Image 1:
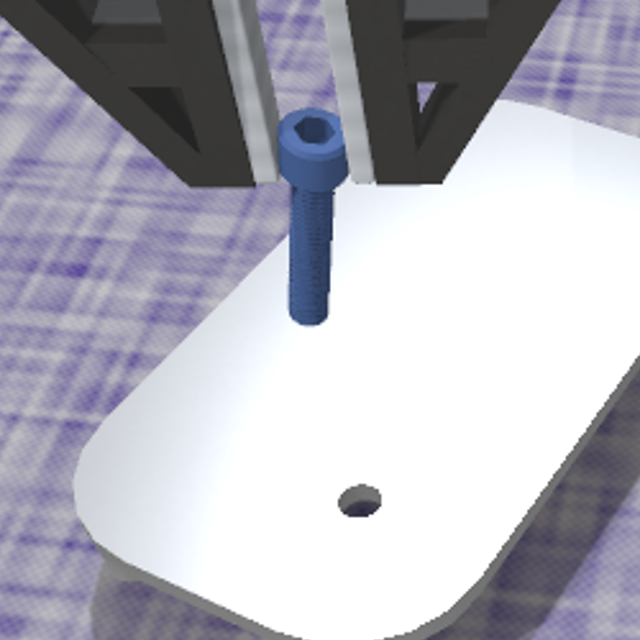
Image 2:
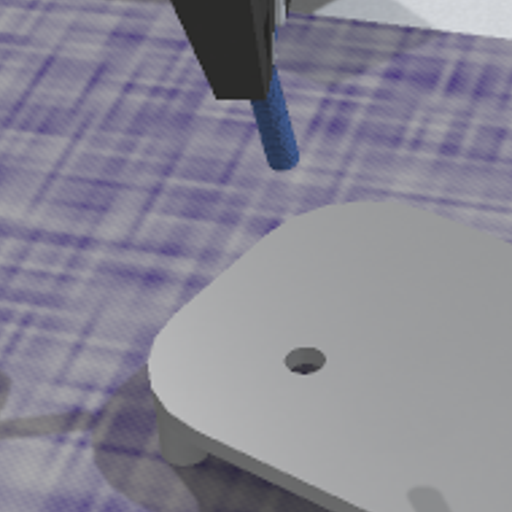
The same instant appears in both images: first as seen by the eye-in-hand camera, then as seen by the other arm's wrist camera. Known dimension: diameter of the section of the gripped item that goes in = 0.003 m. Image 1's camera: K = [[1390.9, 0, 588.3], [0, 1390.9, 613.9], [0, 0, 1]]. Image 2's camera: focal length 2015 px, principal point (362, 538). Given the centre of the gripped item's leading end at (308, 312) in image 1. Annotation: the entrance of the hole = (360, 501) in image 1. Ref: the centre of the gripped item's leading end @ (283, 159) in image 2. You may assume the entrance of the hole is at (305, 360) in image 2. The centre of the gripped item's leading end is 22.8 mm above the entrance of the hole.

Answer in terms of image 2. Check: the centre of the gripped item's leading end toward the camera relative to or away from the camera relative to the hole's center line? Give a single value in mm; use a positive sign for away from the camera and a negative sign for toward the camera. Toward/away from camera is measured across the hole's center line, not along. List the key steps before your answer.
Image 2: tip at (283, 159), hole at (305, 360)
Image 1: tip at (308, 312), hole at (360, 501)
Let g be the gap along the axis, d the offset away from image 2's camera, and s the offset to the right in image 2
s ≈ -0.8 mm
In image 2 it looks 17.8 mm out along the axis: 0.76 g + 0.65 d = 17.8
In image 1 it looks -0.9 mm across the axis (right is positive): -1.0 d + 0.07 s = -0.9
Solving: g = 22.7 mm, d = 0.8 mm
Answer: 0.8
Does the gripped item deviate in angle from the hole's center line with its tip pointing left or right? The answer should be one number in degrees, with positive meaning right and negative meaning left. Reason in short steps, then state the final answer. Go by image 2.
Tip at (283, 159)
10 mm back along its center line: (261, 77)
If it were straight, that would be at (277, 62)
The difference has a component of 17.4 px left
At about 11.81 px/mm, that's 17.4 / 11.81 = 1.5 mm
Its top leans asin(1.5 / 10) = 9° that way, so its tip points right
Answer: 9
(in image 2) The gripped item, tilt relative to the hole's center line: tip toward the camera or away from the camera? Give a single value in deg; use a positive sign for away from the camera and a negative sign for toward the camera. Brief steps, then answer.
Tip at (283, 159)
10 mm back along its center line: (261, 77)
If it were straight, that would be at (277, 62)
The difference has a component of 11.4 px toward the camera
At about 6.55 px/mm, that's 11.4 / 6.55 = 1.7 mm
Its top leans asin(1.7 / 10) = 10° that way, so its tip points away from the camera
Answer: 10
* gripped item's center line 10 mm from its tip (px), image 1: (311, 215)
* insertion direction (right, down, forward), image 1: [0.00, 0.58, 0.81]
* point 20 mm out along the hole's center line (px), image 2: (295, 190)
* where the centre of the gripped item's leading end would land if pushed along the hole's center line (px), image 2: (296, 355)
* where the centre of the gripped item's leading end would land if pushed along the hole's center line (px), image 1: (351, 509)
